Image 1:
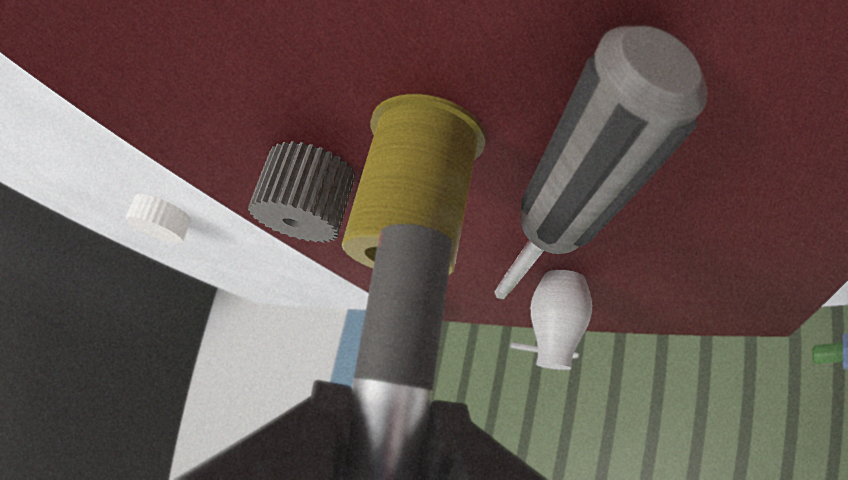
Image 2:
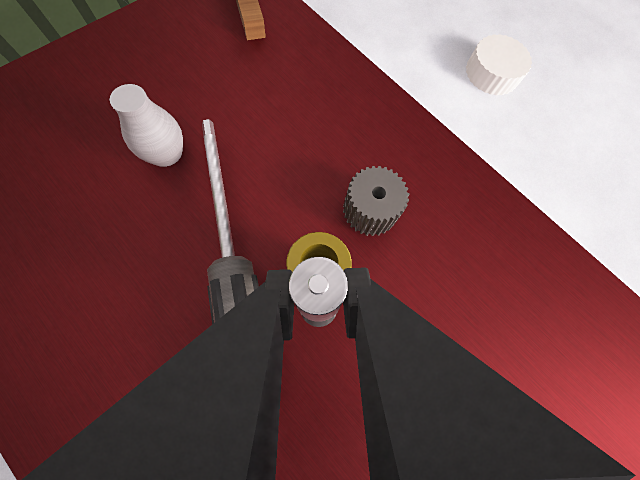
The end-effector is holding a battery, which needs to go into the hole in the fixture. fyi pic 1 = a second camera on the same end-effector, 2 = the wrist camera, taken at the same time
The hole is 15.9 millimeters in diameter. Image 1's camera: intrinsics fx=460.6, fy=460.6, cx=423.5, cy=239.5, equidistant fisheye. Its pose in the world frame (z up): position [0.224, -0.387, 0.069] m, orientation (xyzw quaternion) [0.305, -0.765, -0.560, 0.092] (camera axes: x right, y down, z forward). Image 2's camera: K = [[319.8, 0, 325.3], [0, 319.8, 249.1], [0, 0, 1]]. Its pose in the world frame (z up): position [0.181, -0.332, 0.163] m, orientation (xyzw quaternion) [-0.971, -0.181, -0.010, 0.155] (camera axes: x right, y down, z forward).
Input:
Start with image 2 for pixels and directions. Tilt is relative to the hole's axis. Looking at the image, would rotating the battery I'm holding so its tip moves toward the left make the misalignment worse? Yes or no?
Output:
No
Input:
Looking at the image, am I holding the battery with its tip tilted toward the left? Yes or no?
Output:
No
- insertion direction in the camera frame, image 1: [0.20, -0.91, 0.35]
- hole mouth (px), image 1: [397, 259]
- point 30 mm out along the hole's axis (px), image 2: [324, 237]
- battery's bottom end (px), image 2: [318, 308]
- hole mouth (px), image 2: [319, 262]
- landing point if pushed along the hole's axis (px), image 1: [417, 235]
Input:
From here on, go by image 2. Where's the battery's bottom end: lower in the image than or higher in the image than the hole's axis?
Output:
lower
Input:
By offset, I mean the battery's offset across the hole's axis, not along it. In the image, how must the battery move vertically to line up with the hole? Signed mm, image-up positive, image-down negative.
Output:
+19 mm
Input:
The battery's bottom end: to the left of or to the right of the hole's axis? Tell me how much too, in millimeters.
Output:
0 mm
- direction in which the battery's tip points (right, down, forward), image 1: [0.14, -0.92, 0.36]
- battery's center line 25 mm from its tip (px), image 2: [318, 299]
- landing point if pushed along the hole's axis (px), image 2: [318, 308]
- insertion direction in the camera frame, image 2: [-0.08, 0.30, 0.95]
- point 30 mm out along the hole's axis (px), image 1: [367, 387]
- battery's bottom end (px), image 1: [416, 237]
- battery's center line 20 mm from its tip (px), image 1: [400, 338]
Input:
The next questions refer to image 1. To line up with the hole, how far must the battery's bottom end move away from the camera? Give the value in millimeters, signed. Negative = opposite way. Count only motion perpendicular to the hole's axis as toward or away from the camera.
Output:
18
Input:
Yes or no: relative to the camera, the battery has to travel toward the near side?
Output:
No
